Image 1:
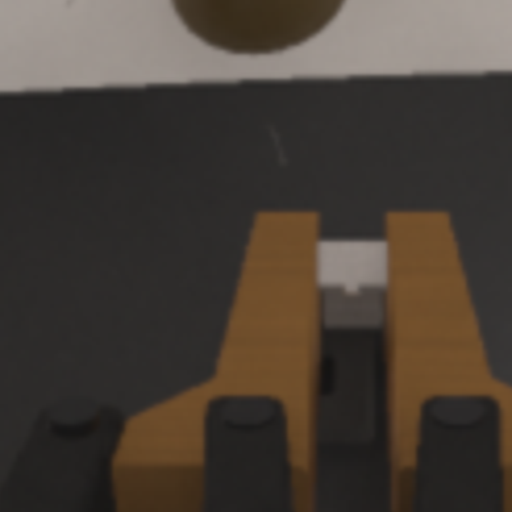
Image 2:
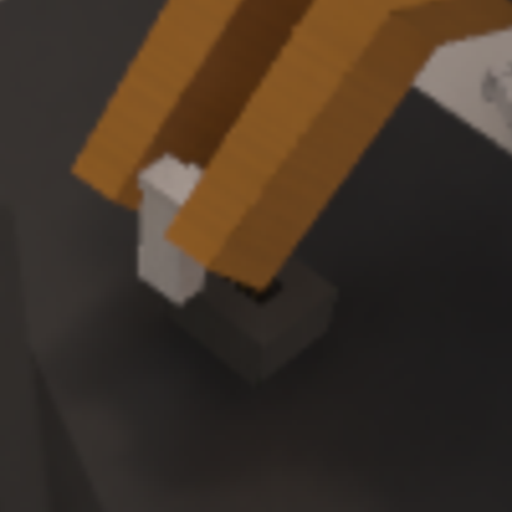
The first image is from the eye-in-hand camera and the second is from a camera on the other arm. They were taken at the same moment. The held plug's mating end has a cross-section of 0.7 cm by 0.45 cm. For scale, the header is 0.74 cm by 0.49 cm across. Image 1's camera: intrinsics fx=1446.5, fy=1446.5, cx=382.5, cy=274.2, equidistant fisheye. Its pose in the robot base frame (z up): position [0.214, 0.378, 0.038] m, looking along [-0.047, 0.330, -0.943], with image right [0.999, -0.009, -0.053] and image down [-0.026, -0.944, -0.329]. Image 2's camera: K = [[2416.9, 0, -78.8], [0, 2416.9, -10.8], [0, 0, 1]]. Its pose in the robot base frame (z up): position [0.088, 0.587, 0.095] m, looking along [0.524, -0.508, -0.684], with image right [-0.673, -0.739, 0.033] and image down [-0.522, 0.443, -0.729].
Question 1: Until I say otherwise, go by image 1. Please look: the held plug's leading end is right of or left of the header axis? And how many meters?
Right, 0.0080 m
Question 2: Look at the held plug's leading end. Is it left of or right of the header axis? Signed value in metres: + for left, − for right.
-0.0080
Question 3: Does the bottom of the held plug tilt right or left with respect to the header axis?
Left
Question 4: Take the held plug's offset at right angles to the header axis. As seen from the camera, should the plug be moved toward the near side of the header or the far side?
near
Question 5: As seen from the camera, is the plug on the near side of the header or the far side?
far
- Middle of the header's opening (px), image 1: [303, 376]
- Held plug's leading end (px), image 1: [352, 310]
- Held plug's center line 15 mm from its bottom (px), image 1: [352, 269]
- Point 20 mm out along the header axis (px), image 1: [283, 327]
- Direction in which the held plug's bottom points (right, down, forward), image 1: [-0.02, 0.33, 0.94]
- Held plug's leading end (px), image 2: [170, 281]
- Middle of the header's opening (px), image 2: [251, 278]
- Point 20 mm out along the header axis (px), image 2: [273, 166]
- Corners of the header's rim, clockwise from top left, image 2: [215, 271], [242, 251], [287, 286], [260, 307]
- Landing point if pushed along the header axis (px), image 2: [169, 283]
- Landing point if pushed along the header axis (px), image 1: [352, 311]
